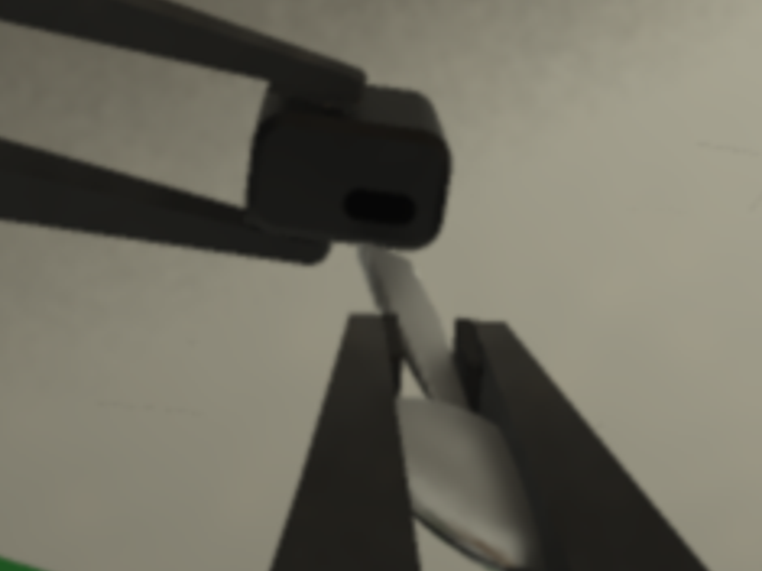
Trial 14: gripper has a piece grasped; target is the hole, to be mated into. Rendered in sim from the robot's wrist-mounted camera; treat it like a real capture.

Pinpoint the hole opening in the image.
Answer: (379, 207)
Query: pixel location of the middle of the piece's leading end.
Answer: (381, 254)
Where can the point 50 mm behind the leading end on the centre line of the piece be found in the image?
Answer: (417, 335)
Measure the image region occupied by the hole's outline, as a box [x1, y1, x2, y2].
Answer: [342, 188, 416, 226]
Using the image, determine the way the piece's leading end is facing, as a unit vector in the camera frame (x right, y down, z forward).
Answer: [-0.04, -0.19, 0.98]
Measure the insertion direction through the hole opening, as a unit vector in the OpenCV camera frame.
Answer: [0.03, -0.26, 0.97]
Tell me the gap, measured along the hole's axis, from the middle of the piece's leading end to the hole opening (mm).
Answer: 2.2 mm
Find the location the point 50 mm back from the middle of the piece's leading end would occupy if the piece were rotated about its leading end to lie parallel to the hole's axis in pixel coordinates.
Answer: (393, 358)
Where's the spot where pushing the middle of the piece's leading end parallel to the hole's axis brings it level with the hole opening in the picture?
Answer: (380, 250)
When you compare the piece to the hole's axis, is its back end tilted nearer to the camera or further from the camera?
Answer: Nearer
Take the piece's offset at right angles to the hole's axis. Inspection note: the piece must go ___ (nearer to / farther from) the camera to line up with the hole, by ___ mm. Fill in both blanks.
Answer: Nearer to, 8.1 mm
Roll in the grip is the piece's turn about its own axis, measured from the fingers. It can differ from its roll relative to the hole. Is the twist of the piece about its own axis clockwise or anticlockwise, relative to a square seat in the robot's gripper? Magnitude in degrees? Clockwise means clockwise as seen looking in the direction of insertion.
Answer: Clockwise, 19°
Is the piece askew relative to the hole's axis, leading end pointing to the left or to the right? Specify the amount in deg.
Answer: Left, 4°
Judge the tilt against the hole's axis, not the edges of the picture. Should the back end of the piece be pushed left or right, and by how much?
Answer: Left, 4°
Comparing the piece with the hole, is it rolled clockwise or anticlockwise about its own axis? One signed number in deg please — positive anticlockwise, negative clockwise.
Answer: -15
